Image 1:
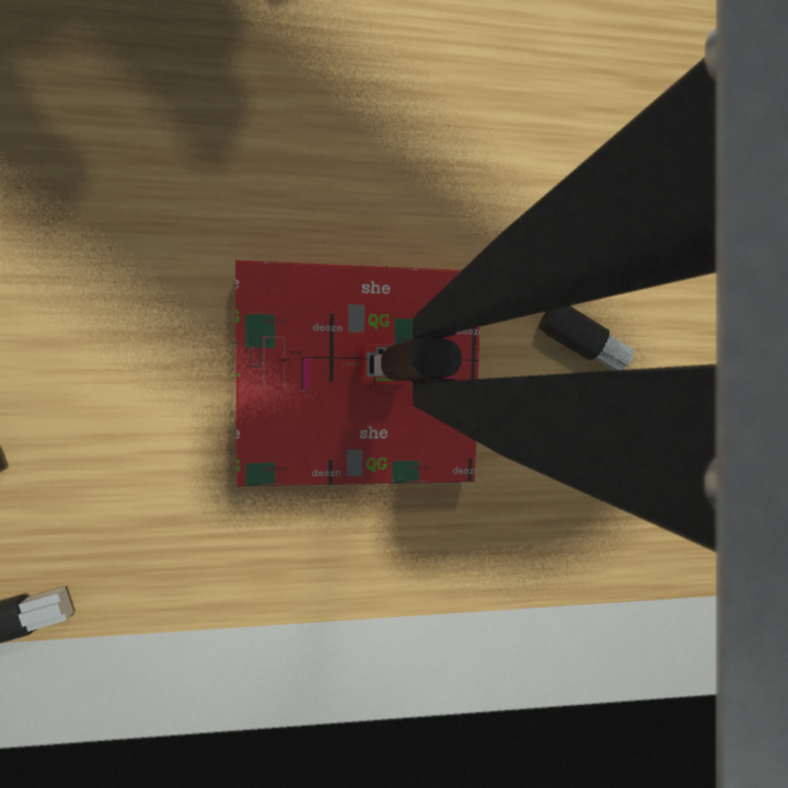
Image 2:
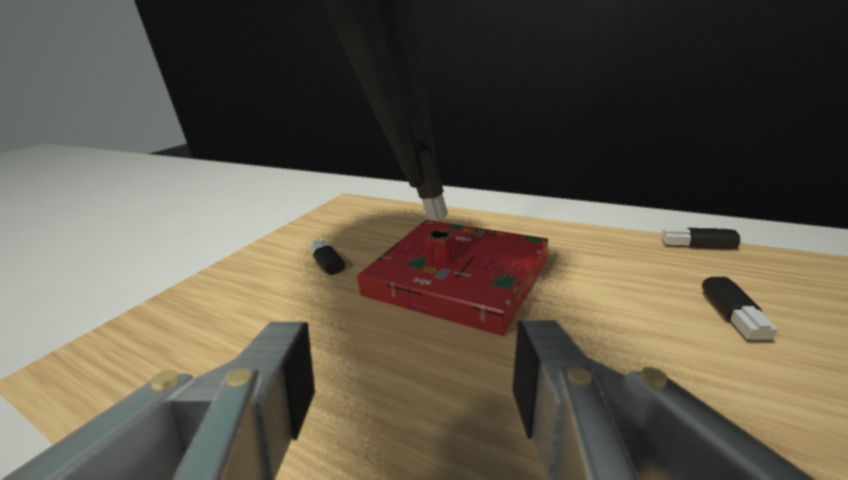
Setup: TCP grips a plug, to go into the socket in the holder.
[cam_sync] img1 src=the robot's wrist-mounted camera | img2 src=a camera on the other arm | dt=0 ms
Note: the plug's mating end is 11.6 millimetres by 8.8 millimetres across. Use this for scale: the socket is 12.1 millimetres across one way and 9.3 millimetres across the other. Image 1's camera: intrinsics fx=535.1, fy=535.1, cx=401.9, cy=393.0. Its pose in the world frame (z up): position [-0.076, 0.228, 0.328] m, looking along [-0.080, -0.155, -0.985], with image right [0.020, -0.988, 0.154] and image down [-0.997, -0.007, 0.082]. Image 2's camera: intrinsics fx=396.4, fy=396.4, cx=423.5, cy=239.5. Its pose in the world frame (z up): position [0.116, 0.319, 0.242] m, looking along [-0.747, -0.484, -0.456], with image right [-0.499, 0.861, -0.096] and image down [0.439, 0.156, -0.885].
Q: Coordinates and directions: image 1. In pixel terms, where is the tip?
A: [390, 365]
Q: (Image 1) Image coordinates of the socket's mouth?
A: [385, 364]
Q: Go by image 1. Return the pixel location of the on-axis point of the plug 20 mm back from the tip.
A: [409, 362]
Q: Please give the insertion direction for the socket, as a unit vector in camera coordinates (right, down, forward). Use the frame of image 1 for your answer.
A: [-0.15, -0.08, 0.98]
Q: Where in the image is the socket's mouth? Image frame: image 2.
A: [439, 234]
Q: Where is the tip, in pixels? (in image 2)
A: [438, 216]
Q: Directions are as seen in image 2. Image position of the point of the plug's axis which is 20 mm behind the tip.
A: [429, 187]
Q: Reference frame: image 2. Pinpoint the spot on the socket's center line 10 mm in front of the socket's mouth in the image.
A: [438, 220]
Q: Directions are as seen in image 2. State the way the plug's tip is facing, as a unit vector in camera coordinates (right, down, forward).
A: [0.28, 0.86, 0.43]
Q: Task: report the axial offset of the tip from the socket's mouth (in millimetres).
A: 12.7
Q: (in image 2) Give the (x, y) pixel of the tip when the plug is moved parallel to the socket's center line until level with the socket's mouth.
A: [439, 234]
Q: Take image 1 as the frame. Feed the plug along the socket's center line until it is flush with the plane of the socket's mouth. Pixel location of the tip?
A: [385, 364]
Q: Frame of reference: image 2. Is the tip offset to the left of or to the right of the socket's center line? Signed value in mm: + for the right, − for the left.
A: -0.1
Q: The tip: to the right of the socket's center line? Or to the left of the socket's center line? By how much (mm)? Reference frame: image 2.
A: 0.1 mm left
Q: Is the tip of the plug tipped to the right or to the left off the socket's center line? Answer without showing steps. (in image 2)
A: Right
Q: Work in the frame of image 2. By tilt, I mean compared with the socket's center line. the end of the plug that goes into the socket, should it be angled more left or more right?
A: left
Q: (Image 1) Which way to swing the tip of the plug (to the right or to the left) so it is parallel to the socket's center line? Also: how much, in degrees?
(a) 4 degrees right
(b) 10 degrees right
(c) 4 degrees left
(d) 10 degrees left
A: b
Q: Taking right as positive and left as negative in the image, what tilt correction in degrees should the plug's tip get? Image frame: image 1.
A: 10°
